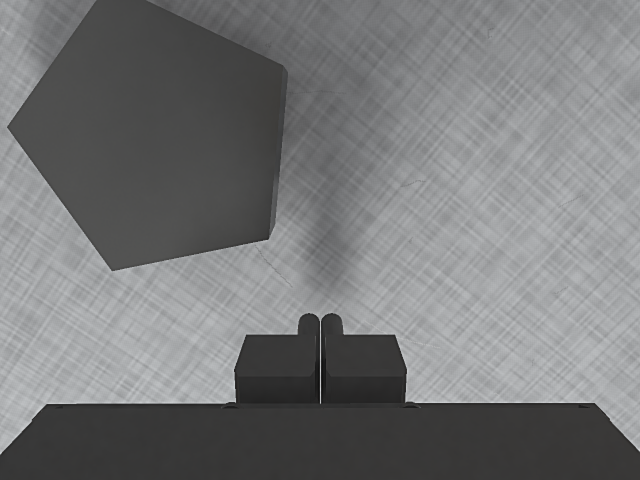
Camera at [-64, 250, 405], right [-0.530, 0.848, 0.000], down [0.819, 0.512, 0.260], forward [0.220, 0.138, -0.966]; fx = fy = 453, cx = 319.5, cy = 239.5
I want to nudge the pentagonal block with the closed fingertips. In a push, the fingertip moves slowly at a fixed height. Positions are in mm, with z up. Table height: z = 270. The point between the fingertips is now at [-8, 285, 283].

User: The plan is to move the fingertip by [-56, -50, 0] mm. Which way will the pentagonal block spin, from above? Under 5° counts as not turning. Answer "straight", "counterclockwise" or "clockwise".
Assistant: counterclockwise

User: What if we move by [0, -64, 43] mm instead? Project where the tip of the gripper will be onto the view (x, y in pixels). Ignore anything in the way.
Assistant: [32, 292]

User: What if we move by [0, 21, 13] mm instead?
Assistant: [384, 405]
